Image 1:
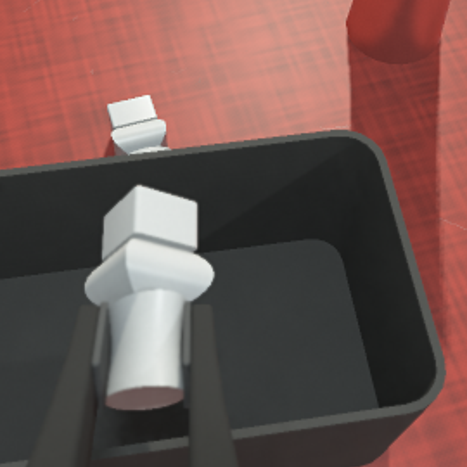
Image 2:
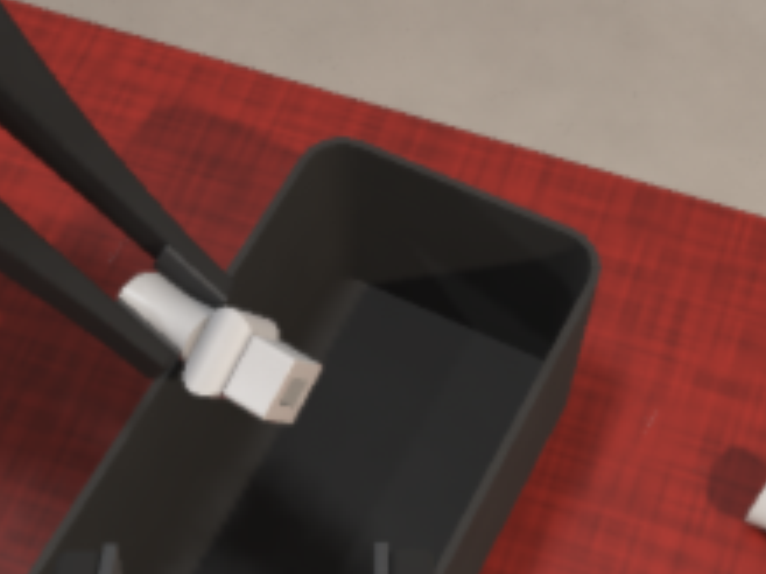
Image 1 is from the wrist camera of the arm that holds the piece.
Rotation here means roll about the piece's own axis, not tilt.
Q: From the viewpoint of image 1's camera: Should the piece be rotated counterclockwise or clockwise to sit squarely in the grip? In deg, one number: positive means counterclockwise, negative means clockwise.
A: 31.4

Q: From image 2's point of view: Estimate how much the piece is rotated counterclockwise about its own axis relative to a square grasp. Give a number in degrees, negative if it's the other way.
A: 31.4

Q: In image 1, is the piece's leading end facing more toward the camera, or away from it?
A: away
